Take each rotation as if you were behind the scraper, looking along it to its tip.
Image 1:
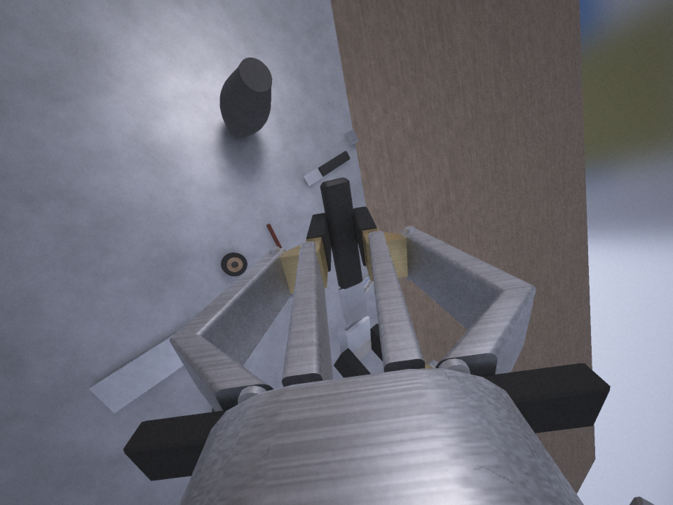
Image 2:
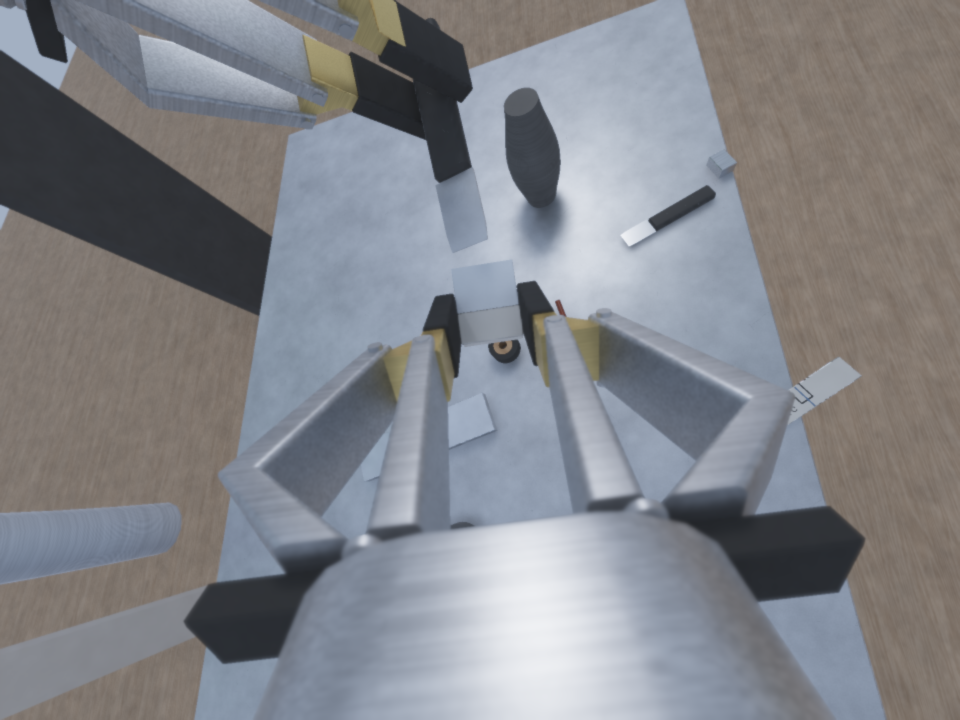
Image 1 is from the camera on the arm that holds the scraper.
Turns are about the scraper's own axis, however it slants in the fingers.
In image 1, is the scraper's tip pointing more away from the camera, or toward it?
Away

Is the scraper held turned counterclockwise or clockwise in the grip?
Counterclockwise

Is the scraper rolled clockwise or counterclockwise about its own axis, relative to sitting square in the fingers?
Counterclockwise

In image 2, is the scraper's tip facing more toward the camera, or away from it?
Toward
